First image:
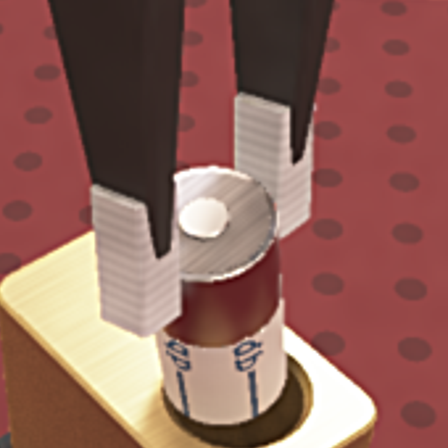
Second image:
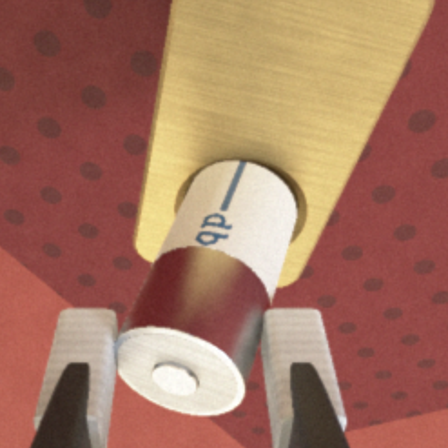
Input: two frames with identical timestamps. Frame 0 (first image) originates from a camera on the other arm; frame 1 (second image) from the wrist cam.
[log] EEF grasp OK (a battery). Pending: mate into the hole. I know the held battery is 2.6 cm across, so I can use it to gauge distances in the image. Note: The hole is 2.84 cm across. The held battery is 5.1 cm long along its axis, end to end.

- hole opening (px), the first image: (237, 391)
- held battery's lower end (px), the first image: (224, 372)
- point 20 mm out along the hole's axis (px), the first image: (245, 325)
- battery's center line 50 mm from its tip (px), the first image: (204, 221)
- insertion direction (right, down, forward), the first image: [0.03, 0.63, 0.78]
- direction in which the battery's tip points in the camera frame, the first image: [0.17, 0.50, 0.85]
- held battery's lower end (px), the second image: (241, 207)
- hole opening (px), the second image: (240, 213)
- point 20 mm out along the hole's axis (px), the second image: (236, 273)
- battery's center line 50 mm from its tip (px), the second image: (176, 375)
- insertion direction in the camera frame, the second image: [0.10, -0.77, 0.63]
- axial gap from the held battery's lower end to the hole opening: 3 mm
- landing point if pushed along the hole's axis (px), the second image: (242, 200)
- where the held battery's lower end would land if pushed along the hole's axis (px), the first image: (223, 380)
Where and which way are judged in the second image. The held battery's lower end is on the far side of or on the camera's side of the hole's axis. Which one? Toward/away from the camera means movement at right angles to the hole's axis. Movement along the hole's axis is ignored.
camera's side
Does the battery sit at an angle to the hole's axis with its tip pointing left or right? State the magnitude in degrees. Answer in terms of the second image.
right, 12°
